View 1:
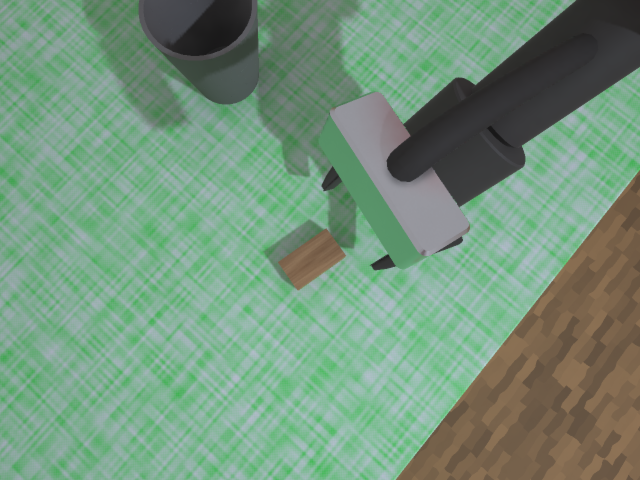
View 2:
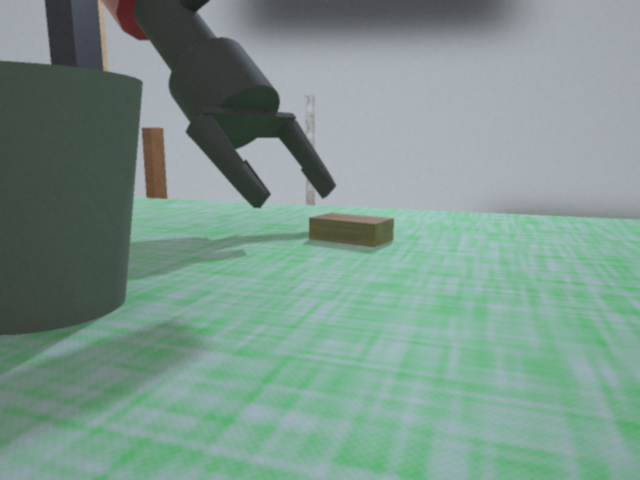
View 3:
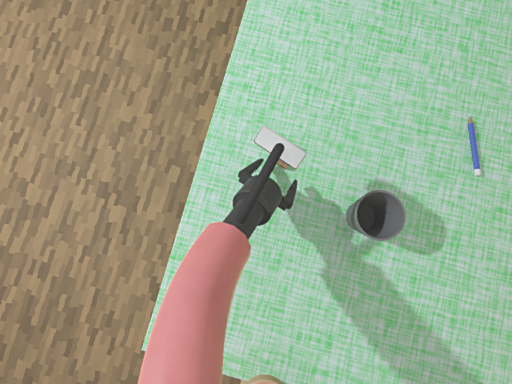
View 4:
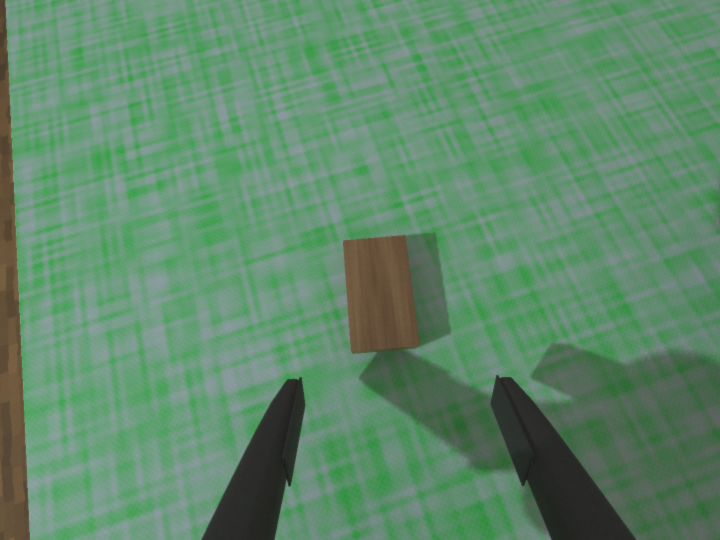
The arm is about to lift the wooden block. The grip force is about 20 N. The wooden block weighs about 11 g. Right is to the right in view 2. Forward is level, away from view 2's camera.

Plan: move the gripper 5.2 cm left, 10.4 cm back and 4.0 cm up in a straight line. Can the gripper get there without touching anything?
No
